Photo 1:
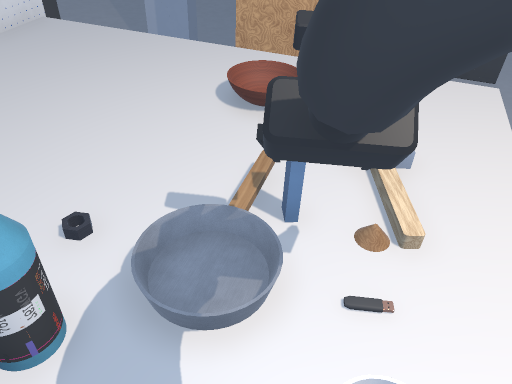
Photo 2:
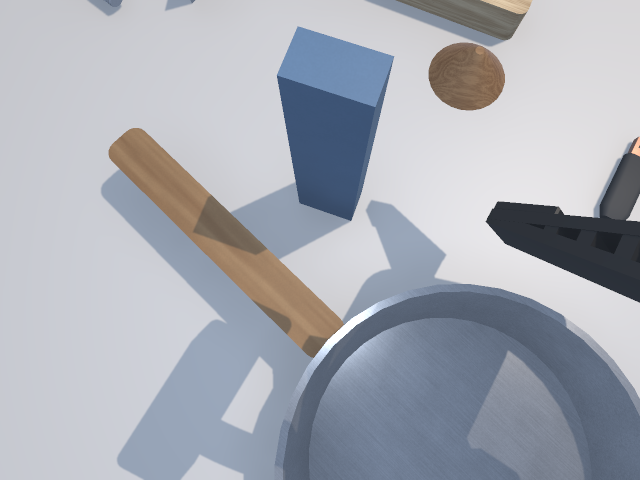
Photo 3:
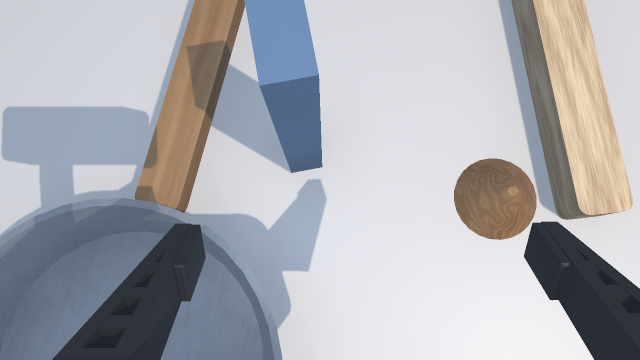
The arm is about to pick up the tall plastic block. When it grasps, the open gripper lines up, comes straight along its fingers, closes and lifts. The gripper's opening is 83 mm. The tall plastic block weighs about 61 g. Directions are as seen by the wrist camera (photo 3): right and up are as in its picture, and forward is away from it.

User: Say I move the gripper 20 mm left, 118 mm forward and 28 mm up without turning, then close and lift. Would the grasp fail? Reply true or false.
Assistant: false

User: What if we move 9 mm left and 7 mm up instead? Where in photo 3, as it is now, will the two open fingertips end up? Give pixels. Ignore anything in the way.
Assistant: (167, 215) and (491, 213)
